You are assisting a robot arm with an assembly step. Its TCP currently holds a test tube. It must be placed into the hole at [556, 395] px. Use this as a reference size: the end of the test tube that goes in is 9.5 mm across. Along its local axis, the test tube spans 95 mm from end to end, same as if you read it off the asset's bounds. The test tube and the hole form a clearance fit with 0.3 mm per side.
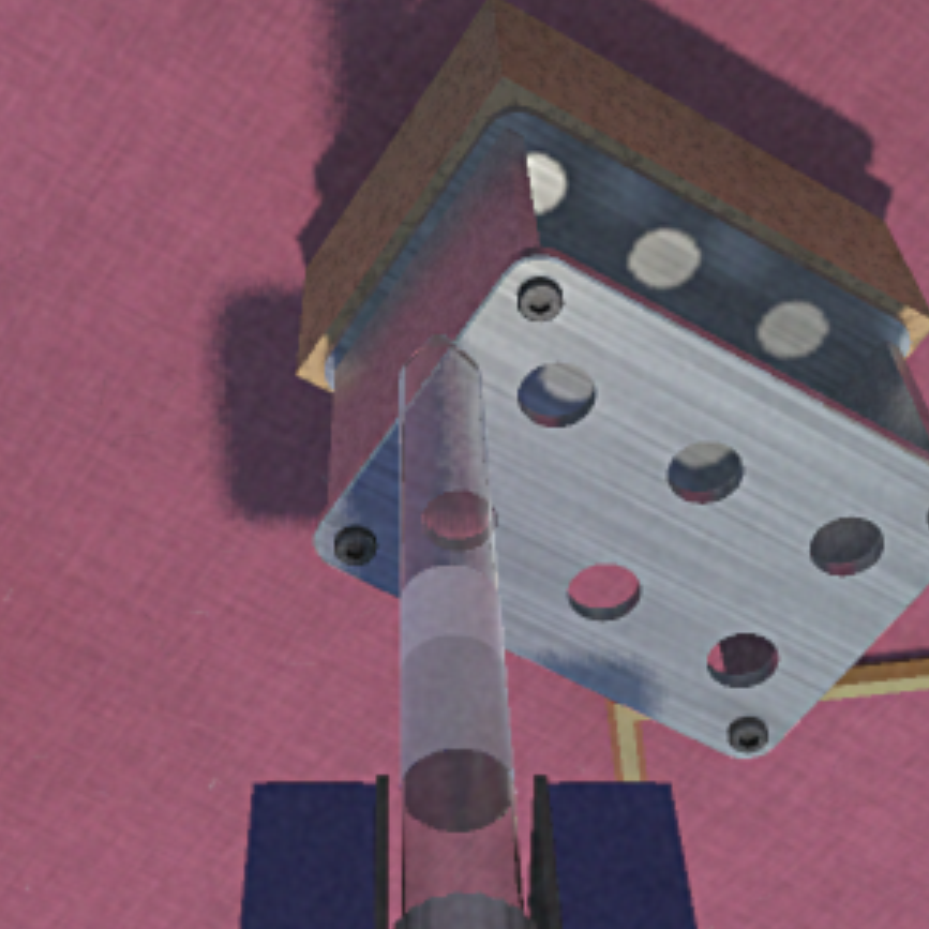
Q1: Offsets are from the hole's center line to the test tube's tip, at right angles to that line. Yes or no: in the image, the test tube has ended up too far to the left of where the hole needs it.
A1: Yes

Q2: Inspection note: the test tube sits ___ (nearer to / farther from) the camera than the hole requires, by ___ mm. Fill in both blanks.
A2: Nearer to, 17.0 mm

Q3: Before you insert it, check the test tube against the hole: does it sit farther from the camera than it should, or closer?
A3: Closer

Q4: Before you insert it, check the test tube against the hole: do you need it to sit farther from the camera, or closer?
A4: Farther
